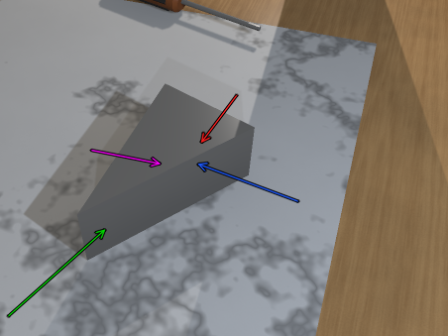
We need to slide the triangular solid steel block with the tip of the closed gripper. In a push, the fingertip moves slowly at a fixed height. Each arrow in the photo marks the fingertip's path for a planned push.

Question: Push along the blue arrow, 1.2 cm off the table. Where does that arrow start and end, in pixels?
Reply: From (297, 201) to (198, 164)

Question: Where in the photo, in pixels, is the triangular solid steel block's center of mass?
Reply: (170, 161)

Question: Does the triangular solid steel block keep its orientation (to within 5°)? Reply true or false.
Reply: false
